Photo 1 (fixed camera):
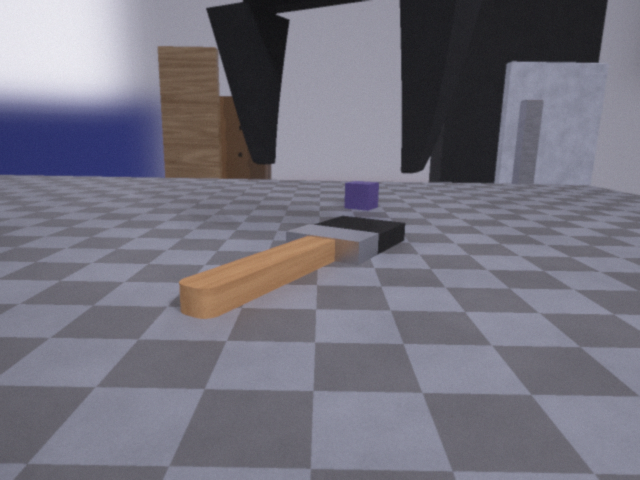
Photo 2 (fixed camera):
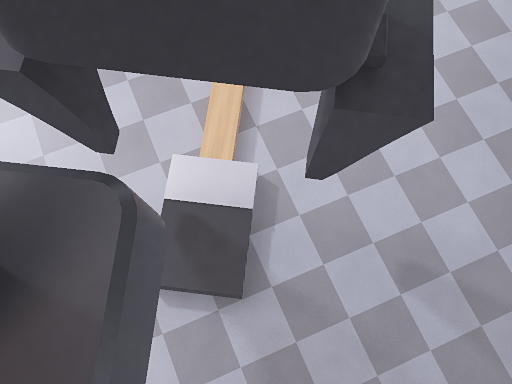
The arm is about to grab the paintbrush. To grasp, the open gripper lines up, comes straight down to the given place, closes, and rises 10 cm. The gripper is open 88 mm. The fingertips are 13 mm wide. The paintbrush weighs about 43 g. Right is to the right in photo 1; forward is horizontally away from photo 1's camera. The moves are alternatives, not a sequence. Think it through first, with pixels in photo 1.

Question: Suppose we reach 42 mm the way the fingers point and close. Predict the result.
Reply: Open fingertips: (270, 230) and (400, 250)
Their height above the table: 8 mm
Way in: clear.
The fingers overlap it by 5 mm from their tips.
Width at the pads: 46 mm
Once gripped, the pads press on it head-on.
Weight: about 43 g
Center of mass: (323, 247), 12 mm horizontally from the middle of where it's gripped
The pads can hold that.
Answer: It's held firmly, and lifts cleanly.

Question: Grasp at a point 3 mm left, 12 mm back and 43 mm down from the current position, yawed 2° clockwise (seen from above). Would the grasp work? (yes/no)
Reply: Open fingertips: (264, 235) and (397, 257)
Their height above the table: 7 mm
Way in: clear.
The fingers overlap it by 6 mm from their tips.
Width at the pads: 46 mm
Once gripped, the pads press on it head-on.
Weight: about 43 g
Center of mass: (323, 247), 0 mm horizontally from the middle of where it's gripped
The pads can hold that.
Answer: yes

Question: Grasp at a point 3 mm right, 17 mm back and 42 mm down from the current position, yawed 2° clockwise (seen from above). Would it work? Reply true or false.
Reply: Open fingertips: (273, 236) and (411, 259)
Their height above the table: 8 mm
Way in: clear.
The fingers overlap it by 5 mm from their tips.
Width at the pads: 46 mm
Once gripped, the pads press on it head-on.
Weight: about 43 g
Center of mass: (323, 247), 1 mm horizontally from the middle of where it's gripped
The pads can hold that.
Answer: true

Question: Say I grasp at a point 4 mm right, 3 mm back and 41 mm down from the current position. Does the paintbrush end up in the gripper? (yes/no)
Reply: Open fingertips: (275, 230) and (409, 250)
Their height above the table: 9 mm
Way in: clear.
The fingers overlap it by 4 mm from their tips.
Width at the pads: 46 mm
Once gripped, the pads press on it head-on.
Weight: about 43 g
Center of mass: (323, 247), 11 mm horizontally from the middle of where it's gripped
The pads can hold that.
Answer: yes

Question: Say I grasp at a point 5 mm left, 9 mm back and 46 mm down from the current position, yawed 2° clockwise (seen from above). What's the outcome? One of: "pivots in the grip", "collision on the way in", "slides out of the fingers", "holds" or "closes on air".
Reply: Open fingertips: (262, 239) and (393, 262)
Their height above the table: 4 mm
Way in: clear.
The fingers overlap it by 9 mm from their tips.
Width at the pads: 46 mm
Once gripped, the pads press on it head-on.
Weight: about 43 g
Center of mass: (323, 247), 0 mm horizontally from the middle of where it's gripped
The pads can hold that.
Answer: holds
